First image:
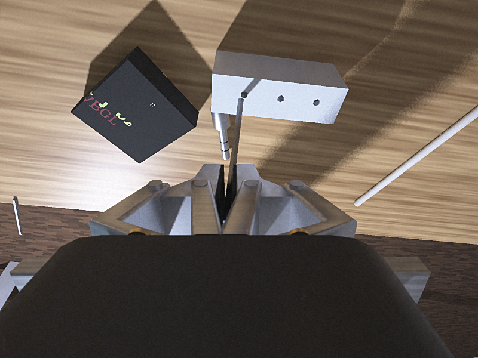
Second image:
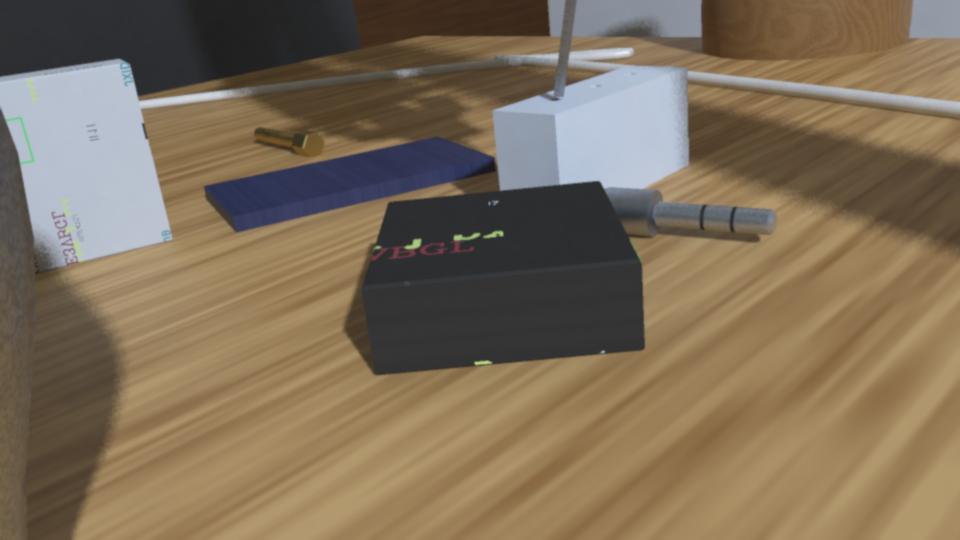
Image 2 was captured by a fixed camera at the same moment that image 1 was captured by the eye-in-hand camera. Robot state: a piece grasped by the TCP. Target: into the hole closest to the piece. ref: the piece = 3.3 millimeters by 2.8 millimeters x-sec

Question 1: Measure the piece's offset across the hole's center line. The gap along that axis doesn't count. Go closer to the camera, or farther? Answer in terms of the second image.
Farther.

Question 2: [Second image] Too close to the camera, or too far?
Too close.

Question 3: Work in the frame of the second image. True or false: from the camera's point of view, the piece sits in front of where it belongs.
True

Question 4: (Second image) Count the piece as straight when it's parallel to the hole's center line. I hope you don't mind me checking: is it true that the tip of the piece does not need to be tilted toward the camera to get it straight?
No

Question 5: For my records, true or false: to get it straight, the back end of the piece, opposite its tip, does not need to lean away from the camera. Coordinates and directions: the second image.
False

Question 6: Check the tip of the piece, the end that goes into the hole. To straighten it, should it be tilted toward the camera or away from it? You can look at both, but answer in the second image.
Toward the camera

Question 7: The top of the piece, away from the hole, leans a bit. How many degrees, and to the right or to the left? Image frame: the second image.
11° to the right

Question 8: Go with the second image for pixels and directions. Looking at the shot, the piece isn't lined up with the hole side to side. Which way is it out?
Right

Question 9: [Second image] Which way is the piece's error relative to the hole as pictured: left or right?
Right
